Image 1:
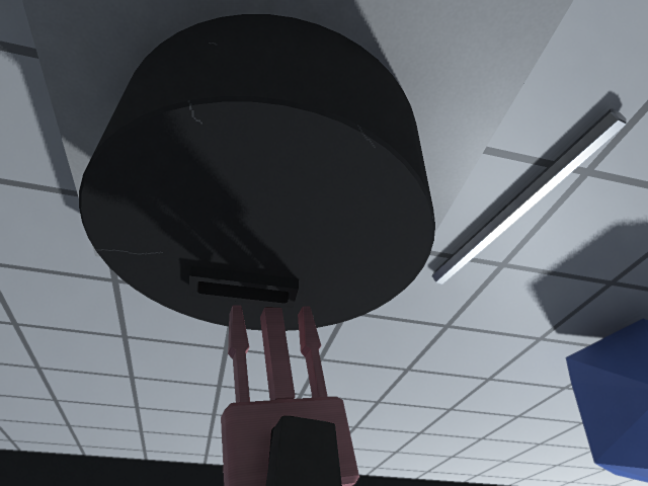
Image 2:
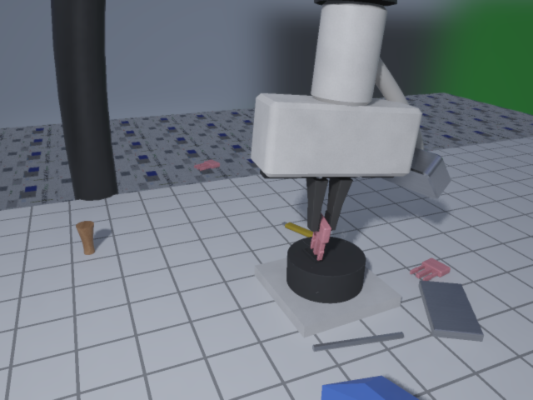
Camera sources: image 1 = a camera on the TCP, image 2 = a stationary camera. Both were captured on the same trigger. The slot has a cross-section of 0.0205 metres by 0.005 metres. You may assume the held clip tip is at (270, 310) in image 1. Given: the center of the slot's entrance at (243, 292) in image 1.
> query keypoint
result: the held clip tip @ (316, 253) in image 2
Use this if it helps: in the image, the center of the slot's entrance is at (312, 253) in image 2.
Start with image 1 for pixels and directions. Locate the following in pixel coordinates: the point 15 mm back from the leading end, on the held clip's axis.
(279, 375)
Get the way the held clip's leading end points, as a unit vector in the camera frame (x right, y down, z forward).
[-0.19, -0.78, 0.60]
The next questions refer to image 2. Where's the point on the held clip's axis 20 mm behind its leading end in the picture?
(319, 235)
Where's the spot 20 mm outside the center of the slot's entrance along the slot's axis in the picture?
(313, 233)
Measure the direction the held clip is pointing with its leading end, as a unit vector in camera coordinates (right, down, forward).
[-0.09, 0.82, 0.56]
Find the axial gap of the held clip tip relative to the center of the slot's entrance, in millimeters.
3.7
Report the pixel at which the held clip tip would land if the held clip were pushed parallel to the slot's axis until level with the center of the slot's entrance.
(315, 257)
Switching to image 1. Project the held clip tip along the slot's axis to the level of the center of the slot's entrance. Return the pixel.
(272, 296)
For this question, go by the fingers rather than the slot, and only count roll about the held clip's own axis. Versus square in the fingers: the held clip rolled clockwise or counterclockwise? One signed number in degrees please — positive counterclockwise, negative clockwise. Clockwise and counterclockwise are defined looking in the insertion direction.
1
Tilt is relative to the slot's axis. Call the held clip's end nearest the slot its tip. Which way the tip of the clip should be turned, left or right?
It should be turned to the right.
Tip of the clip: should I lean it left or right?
Right.
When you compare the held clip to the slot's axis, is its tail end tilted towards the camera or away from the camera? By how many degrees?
0°
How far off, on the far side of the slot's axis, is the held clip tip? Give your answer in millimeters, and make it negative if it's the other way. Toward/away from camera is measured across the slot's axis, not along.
0.4
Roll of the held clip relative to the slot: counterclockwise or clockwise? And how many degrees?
8° clockwise
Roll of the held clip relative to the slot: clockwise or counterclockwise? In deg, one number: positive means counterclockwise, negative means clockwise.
-8
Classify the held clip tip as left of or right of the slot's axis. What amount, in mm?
6.4 mm right
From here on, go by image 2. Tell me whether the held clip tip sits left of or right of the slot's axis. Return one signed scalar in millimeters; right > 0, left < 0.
3.3
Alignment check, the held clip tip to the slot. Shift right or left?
left
